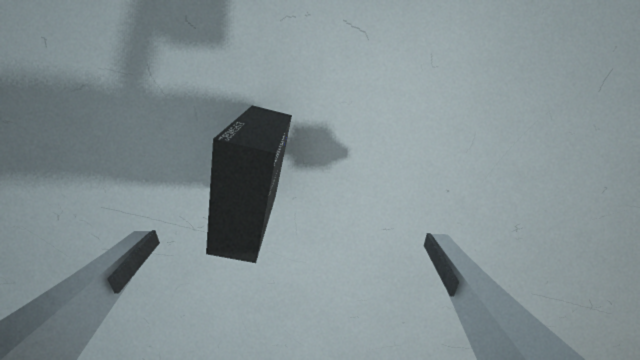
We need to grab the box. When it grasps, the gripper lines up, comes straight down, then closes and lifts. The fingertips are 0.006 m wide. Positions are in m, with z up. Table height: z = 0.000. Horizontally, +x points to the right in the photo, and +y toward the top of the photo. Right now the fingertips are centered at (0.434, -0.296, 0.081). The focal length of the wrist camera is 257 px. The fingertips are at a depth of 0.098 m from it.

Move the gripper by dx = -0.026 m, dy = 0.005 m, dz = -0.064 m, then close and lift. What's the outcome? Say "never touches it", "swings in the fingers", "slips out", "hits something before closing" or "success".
success

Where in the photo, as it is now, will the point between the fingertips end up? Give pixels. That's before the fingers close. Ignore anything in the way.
(258, 160)

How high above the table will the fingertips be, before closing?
0.017 m

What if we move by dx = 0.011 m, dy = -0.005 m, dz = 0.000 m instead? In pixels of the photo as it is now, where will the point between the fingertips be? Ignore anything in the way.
(319, 248)

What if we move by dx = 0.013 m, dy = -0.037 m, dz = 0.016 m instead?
(325, 338)

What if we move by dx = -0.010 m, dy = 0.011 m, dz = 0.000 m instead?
(263, 214)

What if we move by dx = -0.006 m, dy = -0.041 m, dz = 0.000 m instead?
(283, 308)
